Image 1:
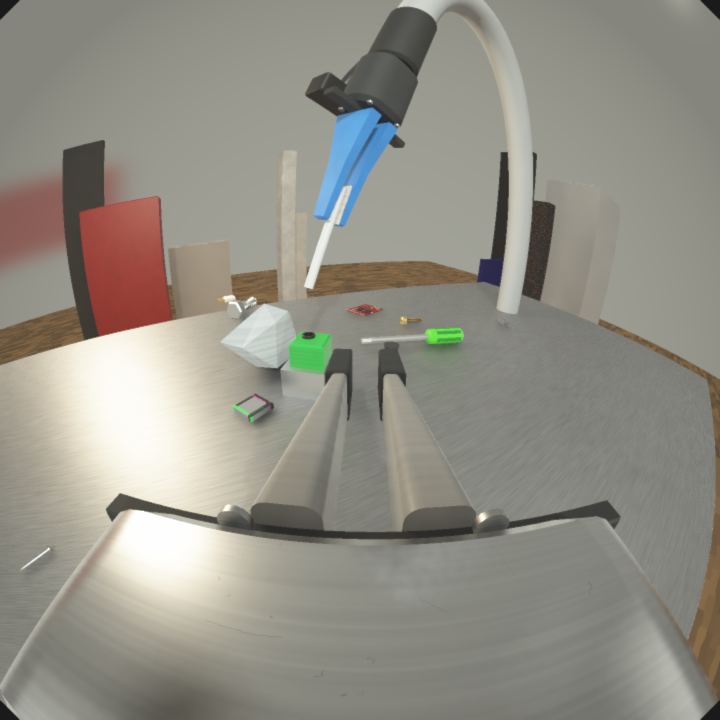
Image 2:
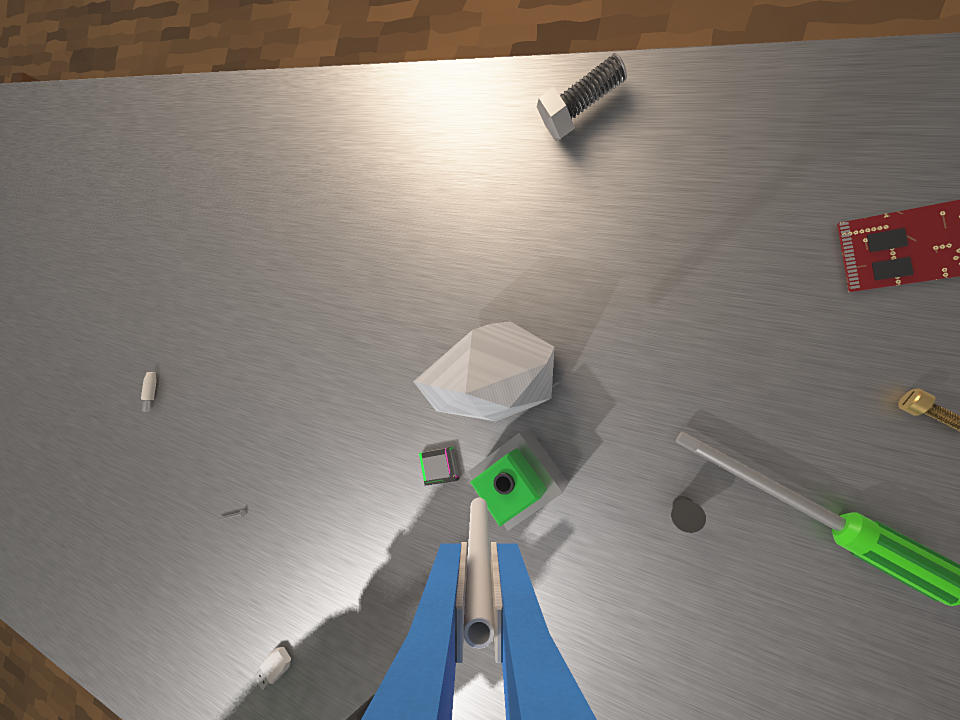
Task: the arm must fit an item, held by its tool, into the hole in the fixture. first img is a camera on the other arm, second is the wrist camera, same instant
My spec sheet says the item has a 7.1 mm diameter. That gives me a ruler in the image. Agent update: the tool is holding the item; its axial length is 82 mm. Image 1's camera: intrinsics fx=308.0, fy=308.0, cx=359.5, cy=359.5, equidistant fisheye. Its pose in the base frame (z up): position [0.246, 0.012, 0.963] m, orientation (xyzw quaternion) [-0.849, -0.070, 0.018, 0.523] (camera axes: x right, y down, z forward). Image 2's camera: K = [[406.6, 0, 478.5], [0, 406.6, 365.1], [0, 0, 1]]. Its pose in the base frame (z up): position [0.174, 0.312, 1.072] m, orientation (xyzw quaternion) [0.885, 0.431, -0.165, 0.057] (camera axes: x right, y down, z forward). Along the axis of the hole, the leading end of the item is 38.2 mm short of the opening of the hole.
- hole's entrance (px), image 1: (308, 334)
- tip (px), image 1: (308, 287)
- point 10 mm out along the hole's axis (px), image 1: (308, 322)
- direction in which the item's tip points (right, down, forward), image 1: [-0.31, 0.92, 0.23]
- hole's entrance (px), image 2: (503, 484)
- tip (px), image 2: (479, 505)
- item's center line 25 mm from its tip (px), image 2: (479, 529)
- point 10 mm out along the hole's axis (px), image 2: (497, 488)
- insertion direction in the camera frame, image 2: [0.34, 0.04, 0.94]
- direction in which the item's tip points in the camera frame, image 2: [0.00, 0.00, 1.00]
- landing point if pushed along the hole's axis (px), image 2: (504, 484)
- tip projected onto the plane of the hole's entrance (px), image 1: (309, 334)

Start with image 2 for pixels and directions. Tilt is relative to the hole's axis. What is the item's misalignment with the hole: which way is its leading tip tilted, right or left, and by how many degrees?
Left, 20 degrees

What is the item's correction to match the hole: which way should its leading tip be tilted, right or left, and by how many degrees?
Right, 20 degrees

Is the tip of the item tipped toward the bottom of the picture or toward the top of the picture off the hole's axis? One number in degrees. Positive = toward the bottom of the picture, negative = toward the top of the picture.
-2

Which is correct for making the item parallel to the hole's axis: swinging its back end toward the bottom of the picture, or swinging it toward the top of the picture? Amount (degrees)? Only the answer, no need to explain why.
up, 2 degrees

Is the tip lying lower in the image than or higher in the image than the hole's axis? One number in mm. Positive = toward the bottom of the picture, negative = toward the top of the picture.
0
